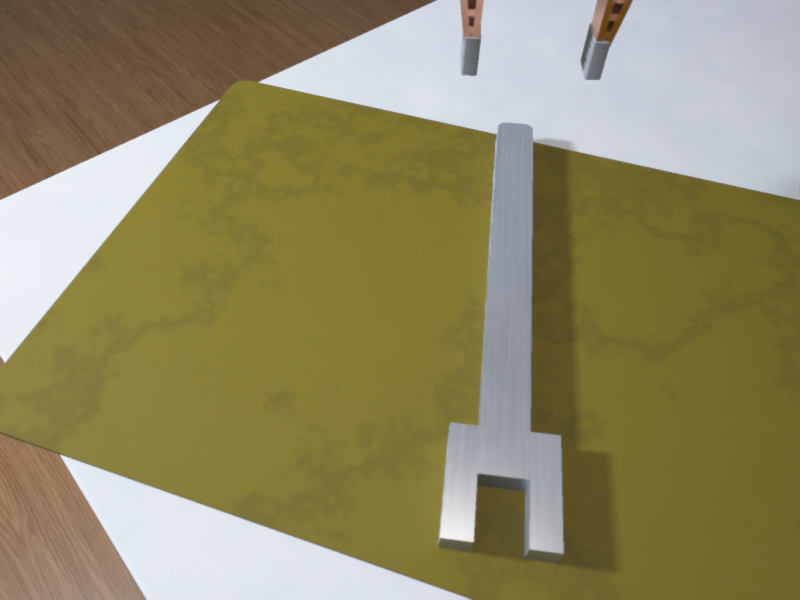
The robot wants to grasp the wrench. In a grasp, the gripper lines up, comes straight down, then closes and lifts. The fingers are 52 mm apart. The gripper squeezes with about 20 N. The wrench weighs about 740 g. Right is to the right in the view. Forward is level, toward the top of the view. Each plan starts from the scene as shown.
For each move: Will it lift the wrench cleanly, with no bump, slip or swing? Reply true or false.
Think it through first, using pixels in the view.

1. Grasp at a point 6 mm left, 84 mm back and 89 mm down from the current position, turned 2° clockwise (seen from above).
Open fingertips: [458, 307] and [558, 314]
Their height above the table: 7 mm
Way in: clear.
The fingers overlap it by 6 mm from their tips.
Width at the pads: 22 mm
Once gripped, the pads press on it head-on.
Weight: about 740 g
Center of mass: [507, 311], 0 mm horizontally from the middle of where it's gripped
The pads can hold that.
Answer: true

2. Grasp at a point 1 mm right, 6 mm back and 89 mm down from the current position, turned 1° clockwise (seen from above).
Open fingertips: [463, 204] and [551, 208]
Their height above the table: 7 mm
Way in: clear.
The fingers overlap it by 6 mm from their tips.
Width at the pads: 23 mm
Once gripped, the pads press on it head-on.
Weight: about 740 g
Center of mass: [507, 311], 78 mm horizontally from the middle of where it's gripped
That's more twist than the pads can resist.
Answer: false
